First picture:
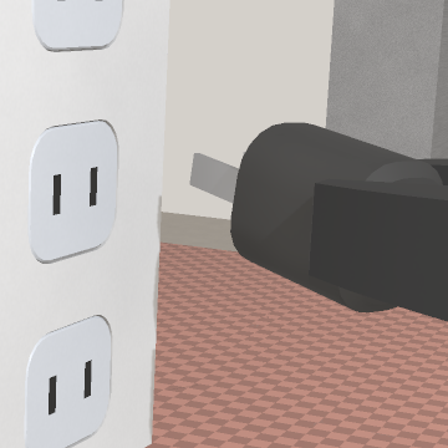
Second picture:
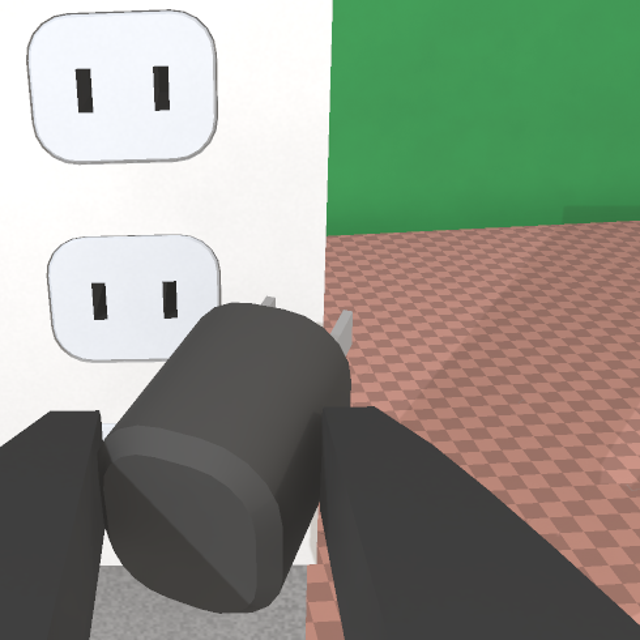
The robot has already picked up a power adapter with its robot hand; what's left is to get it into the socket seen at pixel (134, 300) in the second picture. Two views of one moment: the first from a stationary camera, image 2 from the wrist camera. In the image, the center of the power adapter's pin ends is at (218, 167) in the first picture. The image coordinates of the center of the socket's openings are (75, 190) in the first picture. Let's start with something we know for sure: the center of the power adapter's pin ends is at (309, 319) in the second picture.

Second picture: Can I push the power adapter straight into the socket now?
No. Swing the power adapter's back end 24° right and 7° to the near side, pivoting on its tip. Shift the power adapter 29.5 mm left and 2.0 mm to the far side. Then push it straight in.
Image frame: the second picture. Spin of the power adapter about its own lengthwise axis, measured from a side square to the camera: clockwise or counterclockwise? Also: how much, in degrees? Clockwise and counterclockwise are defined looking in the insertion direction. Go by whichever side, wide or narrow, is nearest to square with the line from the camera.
25° counterclockwise
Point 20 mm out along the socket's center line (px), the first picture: (171, 202)
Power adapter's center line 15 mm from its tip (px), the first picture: (268, 187)
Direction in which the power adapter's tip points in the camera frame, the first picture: [-0.59, -0.32, 0.74]
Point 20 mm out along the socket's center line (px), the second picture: (125, 352)
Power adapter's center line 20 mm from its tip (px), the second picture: (266, 389)
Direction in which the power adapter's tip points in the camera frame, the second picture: [0.44, -0.45, 0.78]
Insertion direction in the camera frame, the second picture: [0.04, -0.36, 0.93]
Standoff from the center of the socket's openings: 14.8 mm
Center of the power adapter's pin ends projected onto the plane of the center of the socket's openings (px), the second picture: (299, 283)
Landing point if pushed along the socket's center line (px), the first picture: (153, 160)
